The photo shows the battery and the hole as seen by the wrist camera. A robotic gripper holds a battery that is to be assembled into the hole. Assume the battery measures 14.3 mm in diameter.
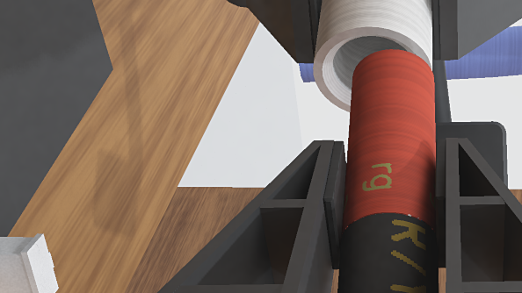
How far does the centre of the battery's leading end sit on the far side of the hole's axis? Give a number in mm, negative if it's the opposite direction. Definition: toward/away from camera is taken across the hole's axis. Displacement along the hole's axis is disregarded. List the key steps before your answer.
Tip at [393, 79], hole at [372, 74]
Gap along the axis ≈ 4.2 mm
Pushed straight in, it lands at [394, 63]
Its miss has a component of 12.2 px to the near side
Scale that way ≈ 4.23 px/mm
Offset = 12.2 / 4.23 = 2.9 mm
=> -2.9

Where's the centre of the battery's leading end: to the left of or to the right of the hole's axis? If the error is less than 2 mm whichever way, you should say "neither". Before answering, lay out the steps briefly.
Tip at [393, 79], hole at [372, 74]
Gap along the axis ≈ 4.2 mm
Pushed straight in, it lands at [394, 63]
Its miss has a component of 20.6 px right
Scale that way ≈ 5.59 px/mm
Offset = 20.6 / 5.59 = 3.7 mm
=> right

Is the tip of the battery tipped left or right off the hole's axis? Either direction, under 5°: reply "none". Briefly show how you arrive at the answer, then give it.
Tip at [393, 79]
30 mm back along its center line: [390, 212]
If it were straight, that would be at [387, 212]
The difference has a component of 2.7 px right
At about 6.57 px/mm, that's 2.7 / 6.57 = 0.4 mm
Its back end leans asin(0.4 / 30) = 1° that way, so its tip points left
=> none

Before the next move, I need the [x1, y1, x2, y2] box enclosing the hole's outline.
[331, 42, 413, 104]

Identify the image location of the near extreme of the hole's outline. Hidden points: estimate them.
[374, 42]

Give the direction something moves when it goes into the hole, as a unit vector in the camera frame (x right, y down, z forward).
[0.00, -0.78, 0.63]

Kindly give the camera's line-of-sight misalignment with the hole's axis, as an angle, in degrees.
42°

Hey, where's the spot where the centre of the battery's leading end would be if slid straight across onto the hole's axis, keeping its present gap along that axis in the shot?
[371, 90]
